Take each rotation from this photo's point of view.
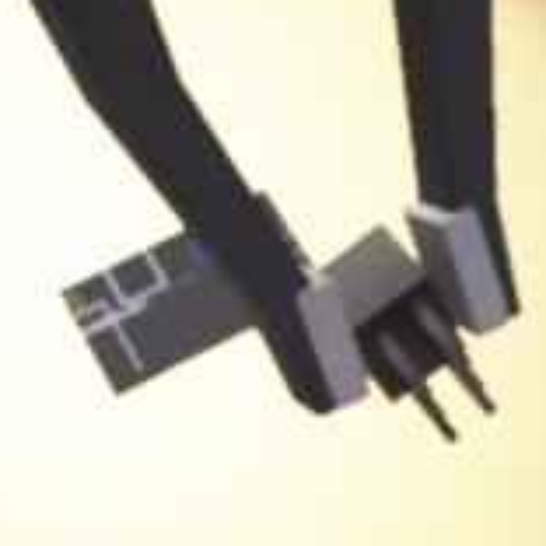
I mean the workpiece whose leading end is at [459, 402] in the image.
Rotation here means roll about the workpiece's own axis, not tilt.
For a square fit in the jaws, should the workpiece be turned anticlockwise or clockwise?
clockwise
